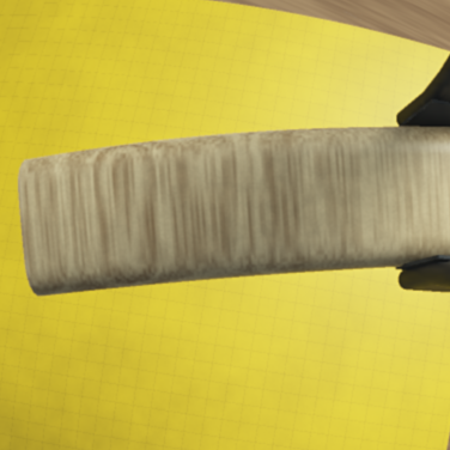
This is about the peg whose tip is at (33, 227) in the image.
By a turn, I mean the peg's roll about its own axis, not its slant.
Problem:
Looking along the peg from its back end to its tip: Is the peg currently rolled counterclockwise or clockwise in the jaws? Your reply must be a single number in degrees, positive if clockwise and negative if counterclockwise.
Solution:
-11
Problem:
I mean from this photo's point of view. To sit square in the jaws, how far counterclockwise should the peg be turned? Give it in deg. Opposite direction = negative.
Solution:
-11
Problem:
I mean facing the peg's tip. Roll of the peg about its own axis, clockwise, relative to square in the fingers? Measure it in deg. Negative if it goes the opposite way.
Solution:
11
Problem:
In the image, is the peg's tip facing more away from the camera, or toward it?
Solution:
Away
